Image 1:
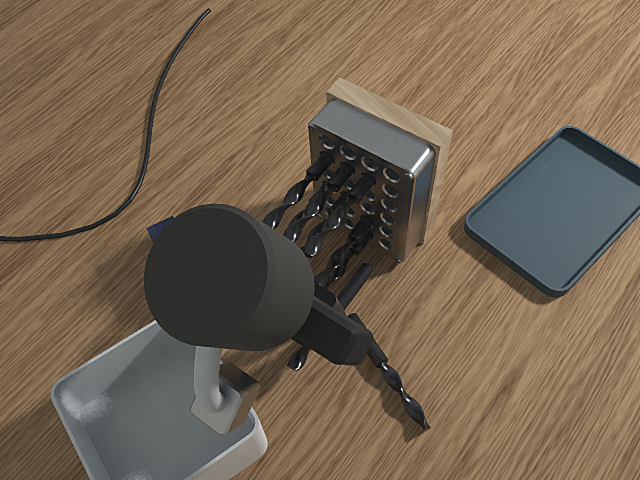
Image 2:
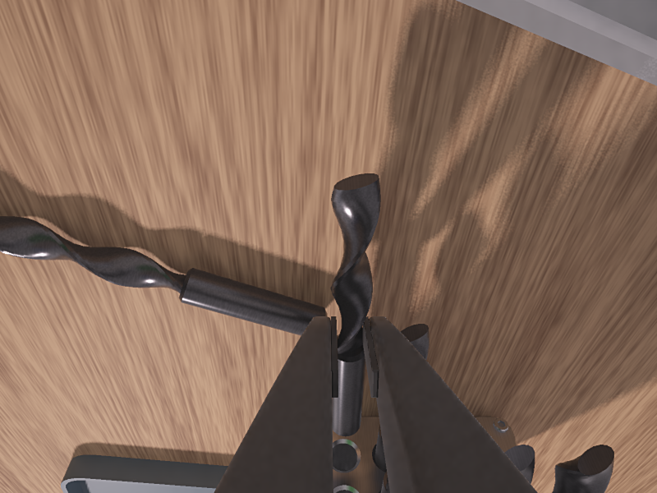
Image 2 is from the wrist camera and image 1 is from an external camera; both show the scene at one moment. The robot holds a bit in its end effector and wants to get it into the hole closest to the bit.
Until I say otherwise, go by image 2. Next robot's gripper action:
It's lined up and straight, so push it straight in.
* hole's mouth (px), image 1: (385, 244)
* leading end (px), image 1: (368, 266)
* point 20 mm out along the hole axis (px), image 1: (373, 260)
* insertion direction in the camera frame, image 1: [0.58, -0.70, 0.42]
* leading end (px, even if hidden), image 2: (345, 423)
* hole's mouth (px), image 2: (343, 455)
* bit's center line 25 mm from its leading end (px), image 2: (346, 388)
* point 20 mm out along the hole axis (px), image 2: (344, 432)
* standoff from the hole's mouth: 0.028 m
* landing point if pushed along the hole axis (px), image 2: (343, 455)
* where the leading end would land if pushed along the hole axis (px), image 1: (385, 244)
